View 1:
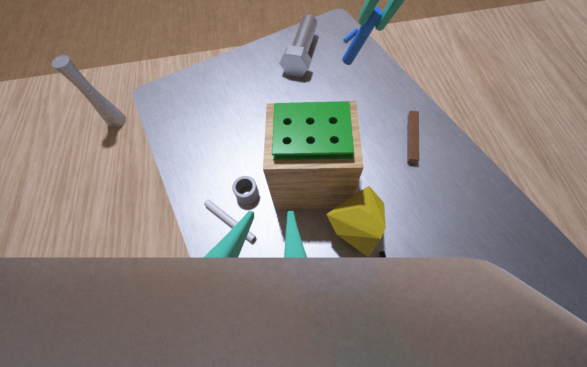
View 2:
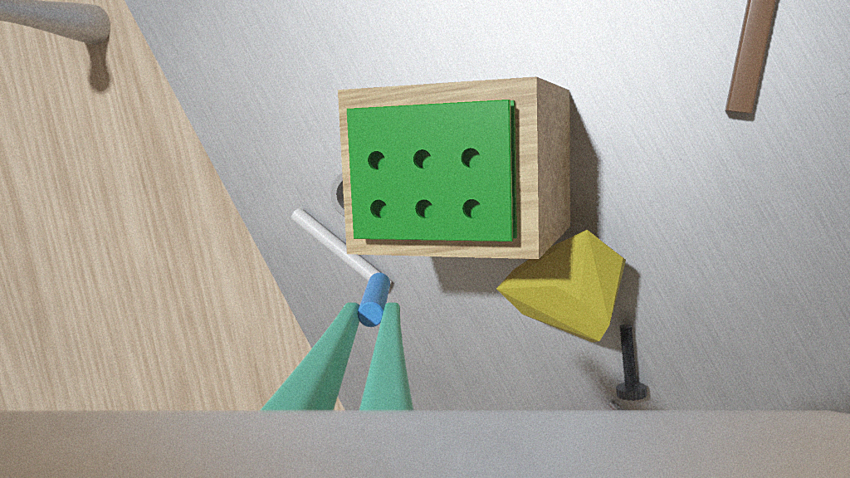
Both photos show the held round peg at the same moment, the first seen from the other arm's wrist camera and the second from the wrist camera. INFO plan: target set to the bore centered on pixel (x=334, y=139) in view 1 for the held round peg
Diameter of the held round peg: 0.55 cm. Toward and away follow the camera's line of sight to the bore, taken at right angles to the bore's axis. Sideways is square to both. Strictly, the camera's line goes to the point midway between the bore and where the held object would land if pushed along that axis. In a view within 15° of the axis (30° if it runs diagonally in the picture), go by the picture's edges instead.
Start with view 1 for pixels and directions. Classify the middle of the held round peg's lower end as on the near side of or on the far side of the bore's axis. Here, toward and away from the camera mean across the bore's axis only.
near side

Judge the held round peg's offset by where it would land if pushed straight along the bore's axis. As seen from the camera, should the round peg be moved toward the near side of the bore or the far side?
far

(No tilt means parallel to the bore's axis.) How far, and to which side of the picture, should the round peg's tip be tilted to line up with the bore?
19° to the right

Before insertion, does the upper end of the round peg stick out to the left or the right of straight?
right
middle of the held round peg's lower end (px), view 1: (346, 61)
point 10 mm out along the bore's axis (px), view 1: (335, 132)
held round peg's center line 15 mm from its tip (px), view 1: (361, 36)
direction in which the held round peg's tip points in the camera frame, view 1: [-0.29, 0.39, 0.88]
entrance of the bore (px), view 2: (471, 208)
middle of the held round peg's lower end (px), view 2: (379, 282)
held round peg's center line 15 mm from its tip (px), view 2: (375, 298)
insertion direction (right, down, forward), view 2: [0.33, -0.15, 0.93]
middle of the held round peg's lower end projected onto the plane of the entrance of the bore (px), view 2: (469, 233)
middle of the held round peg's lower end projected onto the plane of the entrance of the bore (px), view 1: (333, 149)
